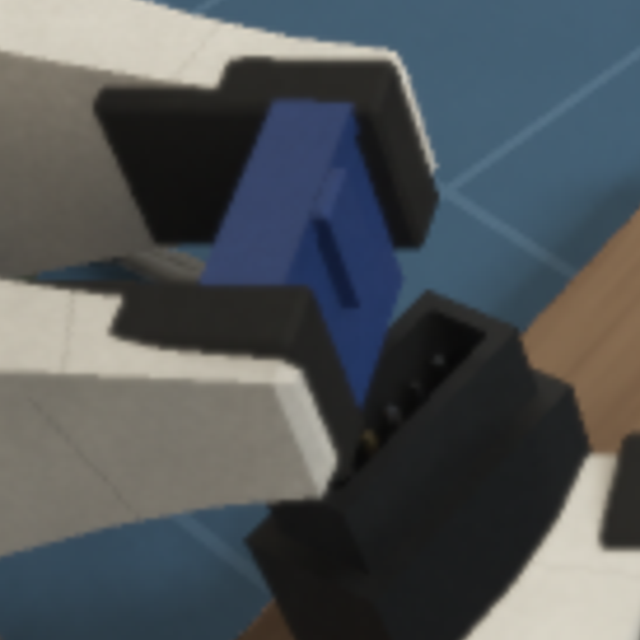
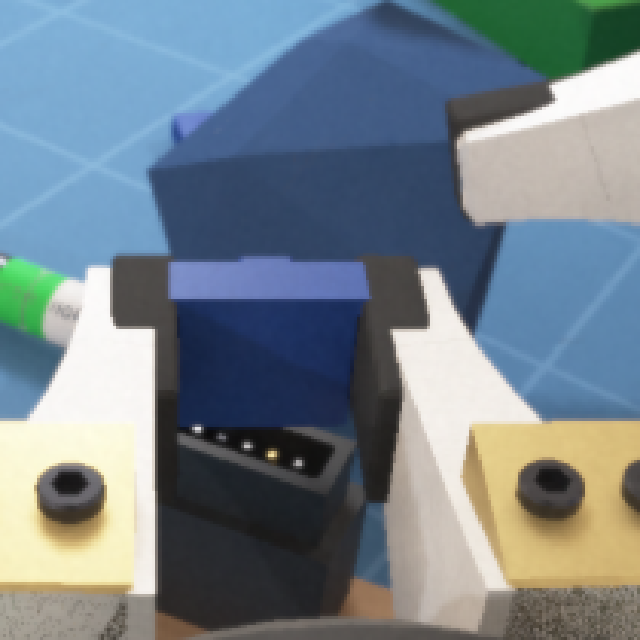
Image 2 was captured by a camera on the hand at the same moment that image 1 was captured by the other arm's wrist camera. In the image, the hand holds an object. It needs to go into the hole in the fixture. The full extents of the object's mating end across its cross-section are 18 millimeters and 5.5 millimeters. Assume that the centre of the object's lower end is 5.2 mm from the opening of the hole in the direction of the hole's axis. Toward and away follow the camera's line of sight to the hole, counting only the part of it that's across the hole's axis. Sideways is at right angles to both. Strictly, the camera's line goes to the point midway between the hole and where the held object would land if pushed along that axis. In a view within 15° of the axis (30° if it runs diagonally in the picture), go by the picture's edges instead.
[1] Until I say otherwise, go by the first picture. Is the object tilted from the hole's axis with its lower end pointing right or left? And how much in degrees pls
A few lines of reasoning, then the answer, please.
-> Lower end at [344, 358]
10 mm back along its center line: [306, 262]
If it were straight, that would be at [305, 266]
The difference has a component of 2.1 px right
At about 14.02 px/mm, that's 2.1 / 14.02 = 0.1 mm
Its upper end leans asin(0.1 / 10) = 1° that way, so its lower end points left
So: 1° left
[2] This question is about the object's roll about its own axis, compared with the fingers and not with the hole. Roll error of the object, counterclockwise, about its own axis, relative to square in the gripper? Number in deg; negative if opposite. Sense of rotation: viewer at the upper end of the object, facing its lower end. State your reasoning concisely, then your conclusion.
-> Across its lower end, its midline runs from [309, 357] to [379, 359]
Square in the fingers, that would run from [309, 357] to [379, 359]
So it's rolled about 0°
So: 0
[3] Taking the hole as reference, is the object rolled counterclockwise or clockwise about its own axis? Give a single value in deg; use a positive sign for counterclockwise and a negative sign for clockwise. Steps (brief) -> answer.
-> Across its lower end, its midline runs from [309, 357] to [379, 359]
Matched to the hole, that would run from [316, 346] to [371, 370]
So it's rolled about 26° counterclockwise
So: 26
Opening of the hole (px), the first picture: [386, 396]
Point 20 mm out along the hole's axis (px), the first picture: [312, 211]
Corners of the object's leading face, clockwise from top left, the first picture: [338, 277], [406, 278], [350, 445], [278, 443]
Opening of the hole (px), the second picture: [248, 435]
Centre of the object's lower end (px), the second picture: [259, 410]
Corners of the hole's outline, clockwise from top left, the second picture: [182, 392], [338, 446], [317, 481], [158, 425]
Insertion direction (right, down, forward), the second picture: [-0.04, 0.77, 0.64]
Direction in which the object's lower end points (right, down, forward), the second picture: [0.00, 0.77, 0.64]
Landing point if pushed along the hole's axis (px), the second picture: [255, 446]
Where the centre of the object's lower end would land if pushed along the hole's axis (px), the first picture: [362, 403]
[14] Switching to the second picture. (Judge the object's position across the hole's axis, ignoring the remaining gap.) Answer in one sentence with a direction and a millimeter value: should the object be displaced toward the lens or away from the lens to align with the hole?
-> It should be displaced 1.6 mm away from the lens.
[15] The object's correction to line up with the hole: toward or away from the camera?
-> Away
